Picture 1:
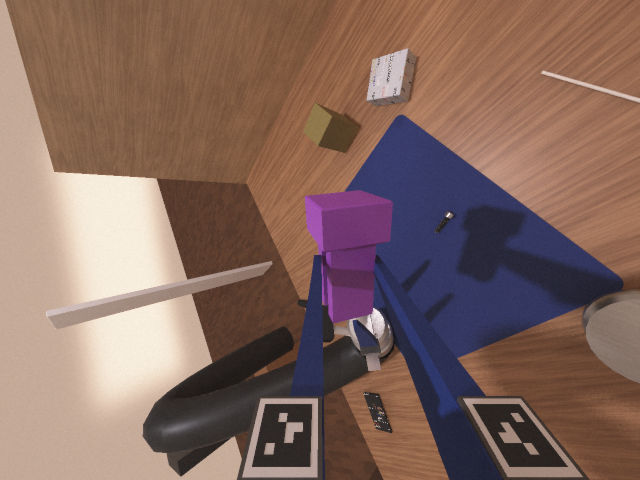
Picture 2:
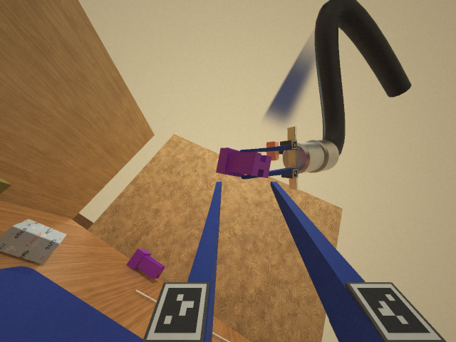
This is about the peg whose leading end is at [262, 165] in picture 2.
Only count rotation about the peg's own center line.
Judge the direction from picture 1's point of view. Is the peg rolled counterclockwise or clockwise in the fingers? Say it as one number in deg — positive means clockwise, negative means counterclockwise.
-15.7
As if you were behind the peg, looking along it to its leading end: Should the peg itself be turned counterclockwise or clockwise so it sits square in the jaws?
Clockwise
